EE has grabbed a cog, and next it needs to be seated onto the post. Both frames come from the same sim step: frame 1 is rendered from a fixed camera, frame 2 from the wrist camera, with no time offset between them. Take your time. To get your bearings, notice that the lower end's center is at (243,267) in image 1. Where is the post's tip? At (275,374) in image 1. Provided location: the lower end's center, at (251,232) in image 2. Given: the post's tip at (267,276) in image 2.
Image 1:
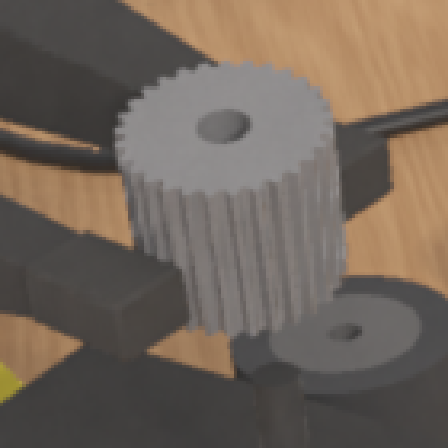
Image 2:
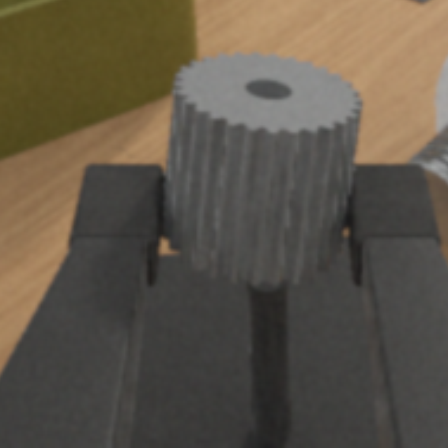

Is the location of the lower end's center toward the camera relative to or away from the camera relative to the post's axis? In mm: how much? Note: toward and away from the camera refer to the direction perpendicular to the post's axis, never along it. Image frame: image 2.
toward, 5 mm
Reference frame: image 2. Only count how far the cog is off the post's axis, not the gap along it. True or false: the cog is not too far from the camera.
True
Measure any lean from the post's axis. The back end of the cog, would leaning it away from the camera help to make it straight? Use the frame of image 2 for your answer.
No
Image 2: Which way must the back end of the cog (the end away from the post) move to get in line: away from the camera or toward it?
Toward it
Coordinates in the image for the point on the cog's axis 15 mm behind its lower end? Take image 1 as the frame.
(227,155)
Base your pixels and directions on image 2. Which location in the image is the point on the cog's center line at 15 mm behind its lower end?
(265,118)
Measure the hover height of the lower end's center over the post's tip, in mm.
11 mm
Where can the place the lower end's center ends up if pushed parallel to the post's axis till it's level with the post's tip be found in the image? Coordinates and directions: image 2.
(254,302)
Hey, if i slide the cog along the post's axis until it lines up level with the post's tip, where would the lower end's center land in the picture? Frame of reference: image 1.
(256,355)
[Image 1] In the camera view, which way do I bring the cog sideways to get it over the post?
To the right
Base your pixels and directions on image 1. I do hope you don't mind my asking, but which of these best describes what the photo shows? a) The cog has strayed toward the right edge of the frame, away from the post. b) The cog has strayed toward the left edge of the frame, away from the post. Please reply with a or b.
b
